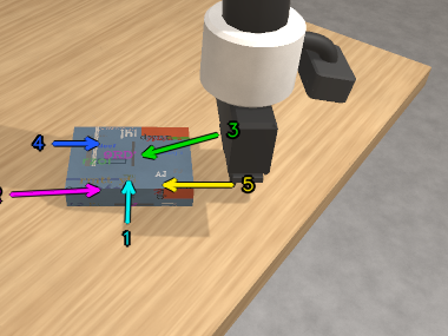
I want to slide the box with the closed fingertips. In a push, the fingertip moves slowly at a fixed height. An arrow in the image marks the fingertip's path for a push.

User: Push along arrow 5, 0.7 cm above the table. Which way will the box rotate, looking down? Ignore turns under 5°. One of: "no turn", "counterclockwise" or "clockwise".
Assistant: clockwise
